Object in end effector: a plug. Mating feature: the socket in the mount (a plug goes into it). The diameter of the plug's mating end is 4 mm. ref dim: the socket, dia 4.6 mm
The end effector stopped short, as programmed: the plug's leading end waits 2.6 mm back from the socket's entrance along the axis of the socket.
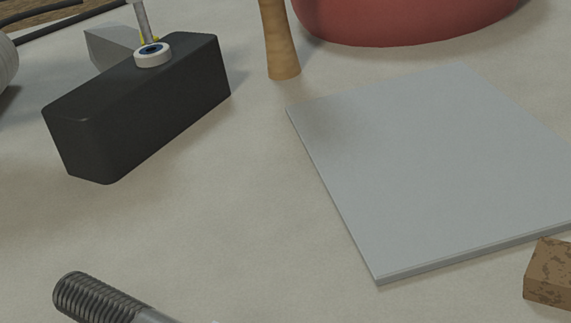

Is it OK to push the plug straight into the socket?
Yes. It's lined up and straight, so push it straight in.
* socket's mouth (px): (151, 49)
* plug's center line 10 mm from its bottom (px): (142, 19)
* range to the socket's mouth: 25.8 cm
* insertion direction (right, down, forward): [0.17, 0.83, 0.53]
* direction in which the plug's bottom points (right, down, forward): [0.16, 0.83, 0.53]
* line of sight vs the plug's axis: 72°
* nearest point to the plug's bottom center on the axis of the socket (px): (149, 43)
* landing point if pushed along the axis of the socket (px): (151, 49)
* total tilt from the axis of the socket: 1°
